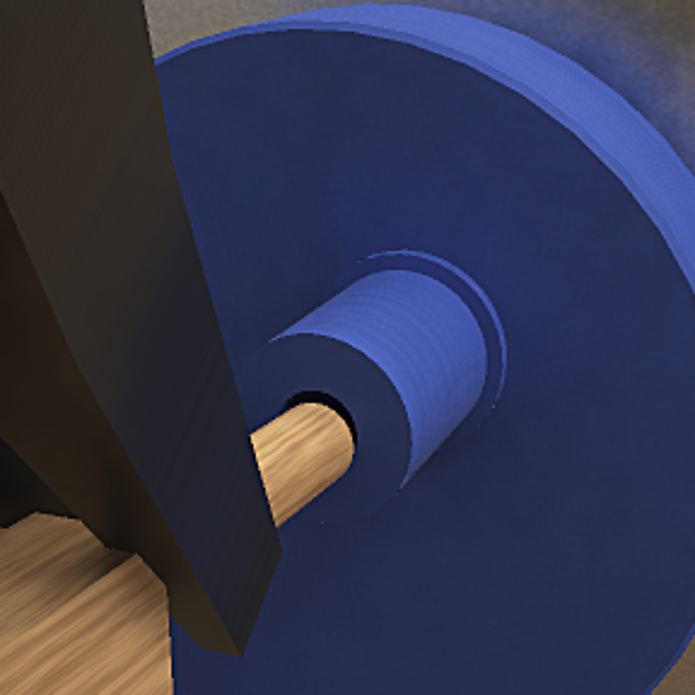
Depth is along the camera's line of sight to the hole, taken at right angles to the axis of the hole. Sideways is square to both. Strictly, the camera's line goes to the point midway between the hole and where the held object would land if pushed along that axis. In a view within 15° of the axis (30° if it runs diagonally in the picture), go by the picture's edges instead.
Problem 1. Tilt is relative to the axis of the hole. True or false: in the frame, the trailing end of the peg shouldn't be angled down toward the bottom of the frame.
False

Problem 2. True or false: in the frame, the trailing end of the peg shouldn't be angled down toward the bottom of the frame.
False

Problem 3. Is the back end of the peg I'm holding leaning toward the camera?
Yes.

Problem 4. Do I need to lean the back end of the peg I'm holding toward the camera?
No.

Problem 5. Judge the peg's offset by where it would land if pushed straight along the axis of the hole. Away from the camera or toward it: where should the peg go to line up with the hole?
Toward it

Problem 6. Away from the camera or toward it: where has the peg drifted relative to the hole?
Away from it

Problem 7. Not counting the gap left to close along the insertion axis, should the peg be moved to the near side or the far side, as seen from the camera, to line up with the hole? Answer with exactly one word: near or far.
near

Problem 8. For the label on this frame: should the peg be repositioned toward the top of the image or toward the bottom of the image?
Top
